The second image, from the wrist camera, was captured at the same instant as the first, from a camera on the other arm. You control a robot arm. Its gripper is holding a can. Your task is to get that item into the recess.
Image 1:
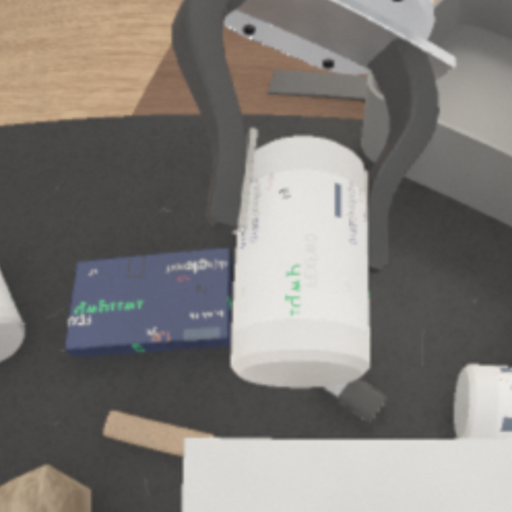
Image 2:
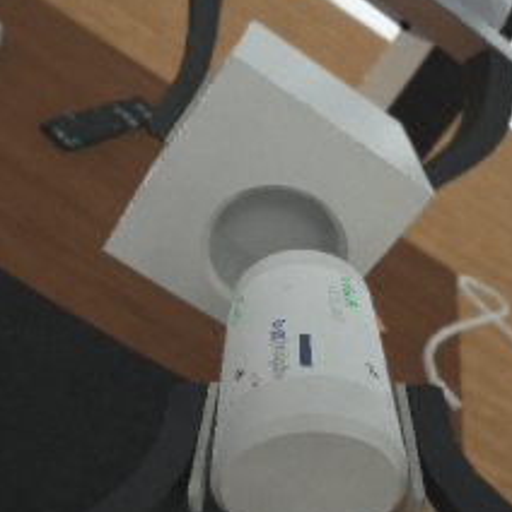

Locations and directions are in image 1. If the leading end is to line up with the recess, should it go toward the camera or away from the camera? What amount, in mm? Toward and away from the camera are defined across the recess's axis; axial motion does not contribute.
0.3 mm away

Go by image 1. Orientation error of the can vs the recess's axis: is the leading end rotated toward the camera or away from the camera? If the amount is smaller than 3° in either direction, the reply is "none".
none

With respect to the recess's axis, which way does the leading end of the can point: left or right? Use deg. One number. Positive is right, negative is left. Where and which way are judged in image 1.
1

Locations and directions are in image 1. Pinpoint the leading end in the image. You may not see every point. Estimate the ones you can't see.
(300, 375)

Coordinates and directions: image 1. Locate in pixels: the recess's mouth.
(333, 458)

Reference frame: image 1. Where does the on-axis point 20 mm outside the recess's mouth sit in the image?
(333, 376)

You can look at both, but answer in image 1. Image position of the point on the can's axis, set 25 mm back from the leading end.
(301, 279)

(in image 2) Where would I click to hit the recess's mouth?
(273, 253)

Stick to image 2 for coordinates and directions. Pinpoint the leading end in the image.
(300, 306)

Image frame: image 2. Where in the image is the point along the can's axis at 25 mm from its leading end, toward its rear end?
(303, 370)

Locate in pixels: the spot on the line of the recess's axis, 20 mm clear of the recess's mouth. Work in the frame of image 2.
(270, 292)

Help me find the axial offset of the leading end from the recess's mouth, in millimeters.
20.1

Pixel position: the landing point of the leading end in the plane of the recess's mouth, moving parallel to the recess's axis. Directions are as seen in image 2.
(300, 266)

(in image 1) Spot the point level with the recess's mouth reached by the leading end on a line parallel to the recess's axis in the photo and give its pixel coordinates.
(298, 457)

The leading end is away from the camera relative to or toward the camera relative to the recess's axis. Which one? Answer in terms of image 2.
away

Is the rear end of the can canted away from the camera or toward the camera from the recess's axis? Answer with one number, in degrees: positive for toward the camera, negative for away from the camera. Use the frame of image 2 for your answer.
0
